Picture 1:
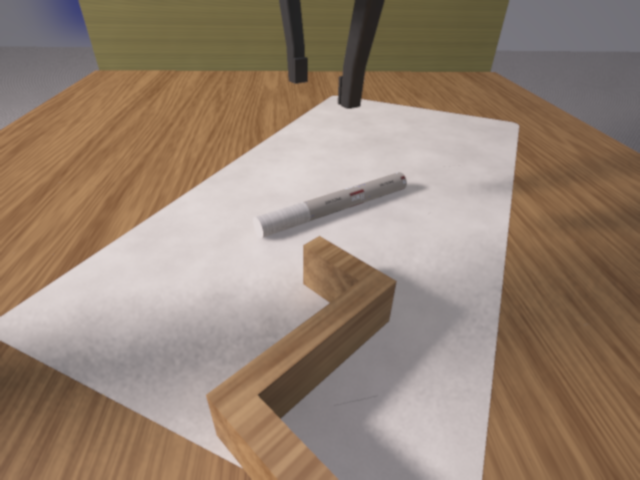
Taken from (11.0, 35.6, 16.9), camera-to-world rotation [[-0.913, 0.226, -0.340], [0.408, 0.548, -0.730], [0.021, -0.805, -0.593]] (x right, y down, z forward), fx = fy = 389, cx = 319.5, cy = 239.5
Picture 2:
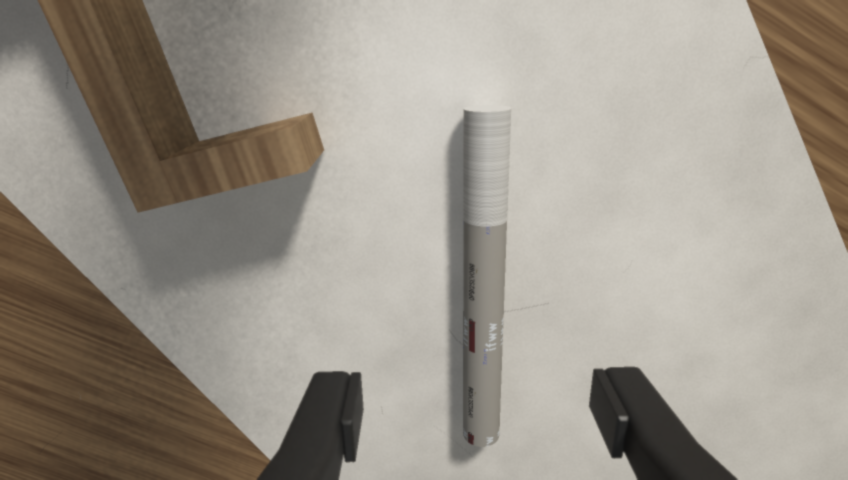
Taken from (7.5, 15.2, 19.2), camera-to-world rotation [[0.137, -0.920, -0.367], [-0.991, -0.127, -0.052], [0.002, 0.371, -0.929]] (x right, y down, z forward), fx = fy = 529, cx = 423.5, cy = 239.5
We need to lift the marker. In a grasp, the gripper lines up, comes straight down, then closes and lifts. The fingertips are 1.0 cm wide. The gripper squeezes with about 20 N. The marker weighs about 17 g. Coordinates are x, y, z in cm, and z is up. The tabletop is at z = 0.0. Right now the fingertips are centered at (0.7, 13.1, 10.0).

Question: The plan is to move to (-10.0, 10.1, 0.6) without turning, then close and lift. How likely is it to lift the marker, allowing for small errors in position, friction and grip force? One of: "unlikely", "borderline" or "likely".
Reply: unlikely

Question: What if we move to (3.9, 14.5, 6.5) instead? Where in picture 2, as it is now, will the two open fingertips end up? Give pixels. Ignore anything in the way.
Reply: (332, 188) and (524, 184)
